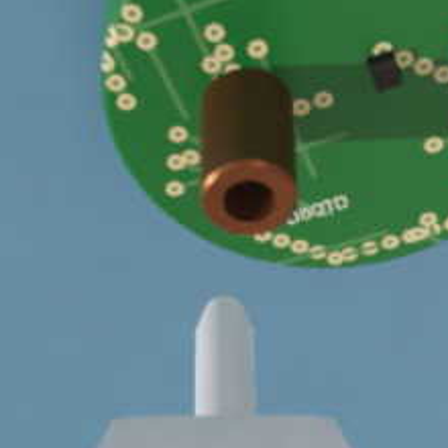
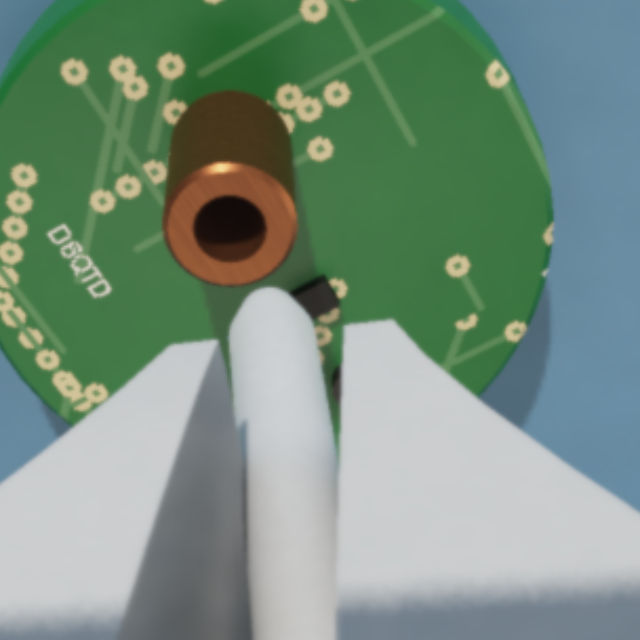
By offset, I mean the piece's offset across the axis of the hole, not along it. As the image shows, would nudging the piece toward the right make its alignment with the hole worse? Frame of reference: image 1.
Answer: No

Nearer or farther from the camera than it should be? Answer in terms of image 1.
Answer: nearer

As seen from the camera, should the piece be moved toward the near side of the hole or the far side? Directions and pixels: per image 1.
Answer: far

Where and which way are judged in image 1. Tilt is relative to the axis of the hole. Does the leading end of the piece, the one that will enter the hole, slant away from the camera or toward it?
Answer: away

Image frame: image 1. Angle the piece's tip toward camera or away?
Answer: toward
